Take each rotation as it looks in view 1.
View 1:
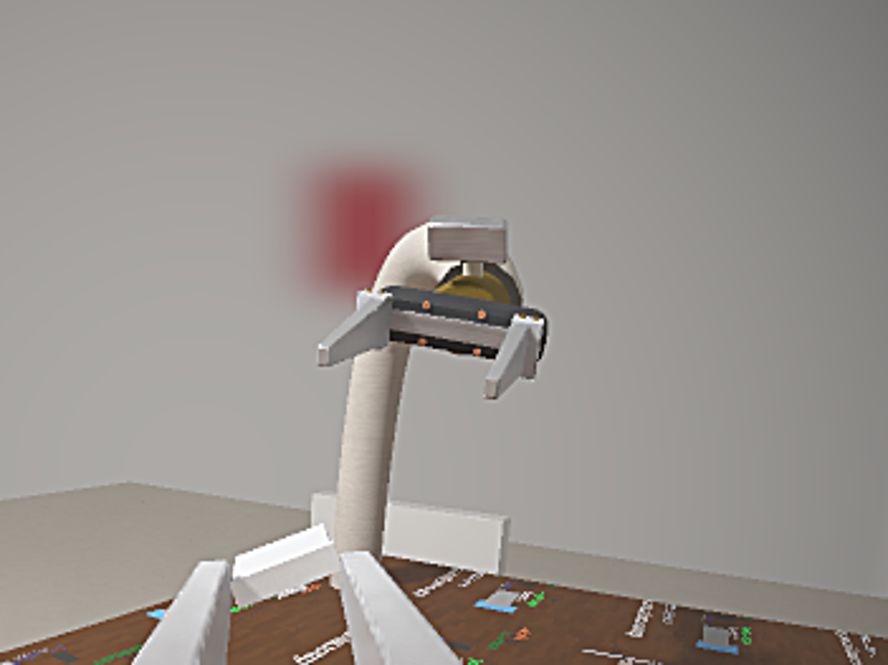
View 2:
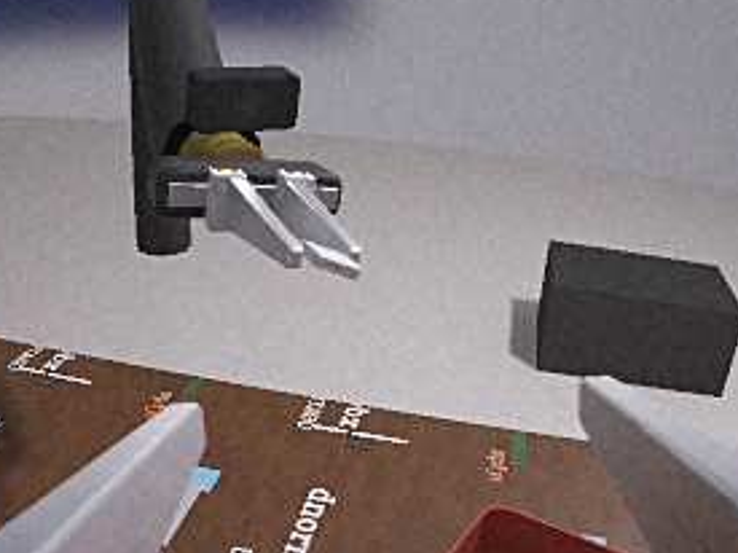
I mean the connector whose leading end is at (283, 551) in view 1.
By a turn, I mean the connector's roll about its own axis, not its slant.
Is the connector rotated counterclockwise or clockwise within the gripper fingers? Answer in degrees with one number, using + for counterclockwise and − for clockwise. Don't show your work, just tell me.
18
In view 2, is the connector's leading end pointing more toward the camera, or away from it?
Toward
